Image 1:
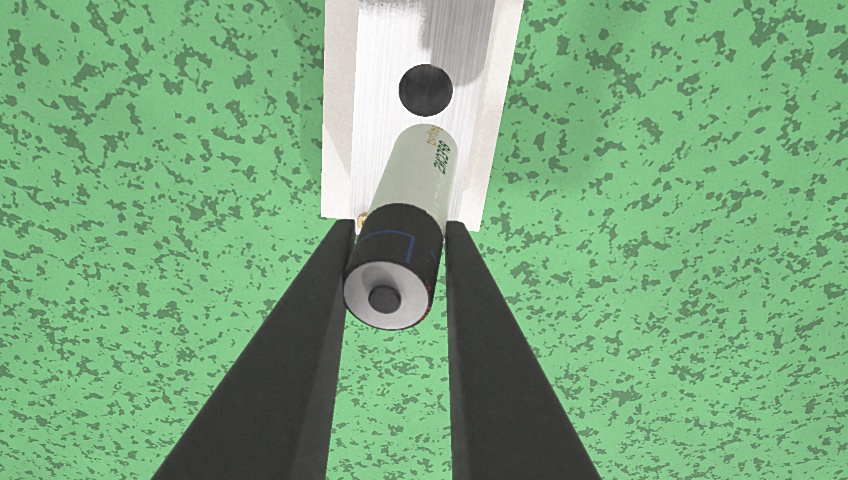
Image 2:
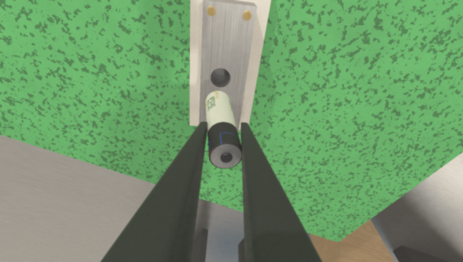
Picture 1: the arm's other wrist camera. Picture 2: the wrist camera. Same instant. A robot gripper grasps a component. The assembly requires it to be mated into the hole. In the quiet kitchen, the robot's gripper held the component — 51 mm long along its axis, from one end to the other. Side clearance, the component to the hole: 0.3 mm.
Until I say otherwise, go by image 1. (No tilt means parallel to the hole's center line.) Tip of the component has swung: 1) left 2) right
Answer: 2
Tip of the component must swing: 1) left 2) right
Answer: 1
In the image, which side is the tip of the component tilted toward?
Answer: Right
